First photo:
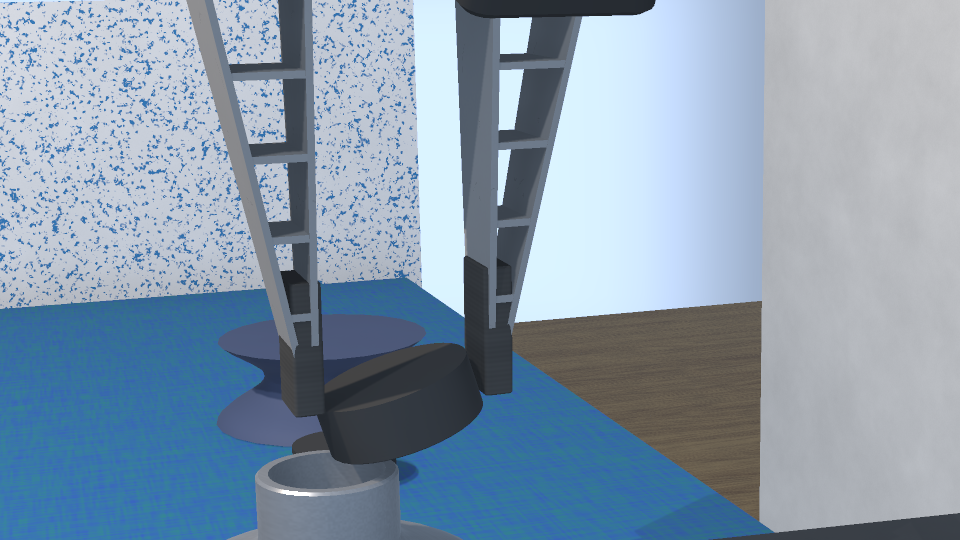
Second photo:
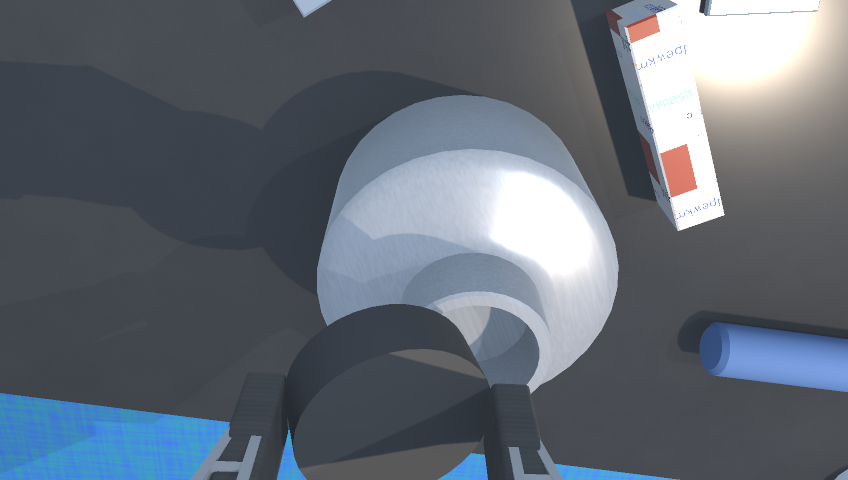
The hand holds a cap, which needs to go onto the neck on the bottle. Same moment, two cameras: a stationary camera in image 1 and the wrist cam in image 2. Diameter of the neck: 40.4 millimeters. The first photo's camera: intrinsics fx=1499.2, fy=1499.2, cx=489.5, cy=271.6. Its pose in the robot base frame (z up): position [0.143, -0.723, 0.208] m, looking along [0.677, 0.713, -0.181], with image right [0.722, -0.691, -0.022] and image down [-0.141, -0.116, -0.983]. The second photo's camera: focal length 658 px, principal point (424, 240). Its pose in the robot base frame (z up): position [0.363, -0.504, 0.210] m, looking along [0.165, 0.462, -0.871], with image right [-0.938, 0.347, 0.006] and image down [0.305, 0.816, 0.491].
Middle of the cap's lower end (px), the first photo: (407, 427)
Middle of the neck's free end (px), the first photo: (327, 470)
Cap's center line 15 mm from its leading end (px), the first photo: (390, 379)
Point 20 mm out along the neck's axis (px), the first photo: (324, 401)
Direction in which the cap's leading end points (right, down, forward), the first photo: [0.30, 0.92, 0.24]
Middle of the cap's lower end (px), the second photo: (380, 380)
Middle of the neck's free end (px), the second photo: (475, 358)
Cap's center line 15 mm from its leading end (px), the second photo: (395, 425)
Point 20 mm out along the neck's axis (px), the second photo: (481, 414)
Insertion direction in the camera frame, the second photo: [-0.01, -0.49, 0.87]
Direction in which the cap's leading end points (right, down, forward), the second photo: [-0.29, -0.51, 0.81]
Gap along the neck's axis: 9.6 mm
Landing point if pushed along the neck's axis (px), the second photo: (381, 354)
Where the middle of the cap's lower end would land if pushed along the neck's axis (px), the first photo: (408, 459)
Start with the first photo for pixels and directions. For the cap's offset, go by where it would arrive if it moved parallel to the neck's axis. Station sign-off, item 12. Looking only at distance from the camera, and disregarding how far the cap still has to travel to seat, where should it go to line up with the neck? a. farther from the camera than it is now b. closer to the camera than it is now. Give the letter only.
b
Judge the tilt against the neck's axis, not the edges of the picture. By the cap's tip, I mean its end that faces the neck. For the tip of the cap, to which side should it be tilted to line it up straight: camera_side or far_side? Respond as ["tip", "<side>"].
["tip", "camera_side"]
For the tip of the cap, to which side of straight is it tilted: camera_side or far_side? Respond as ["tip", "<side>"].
["tip", "far_side"]
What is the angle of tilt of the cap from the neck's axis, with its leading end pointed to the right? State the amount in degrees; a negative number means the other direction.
16
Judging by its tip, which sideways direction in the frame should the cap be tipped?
Left
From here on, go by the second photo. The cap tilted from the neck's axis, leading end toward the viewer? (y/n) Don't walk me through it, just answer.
Yes
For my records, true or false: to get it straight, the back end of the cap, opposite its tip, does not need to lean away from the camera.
True
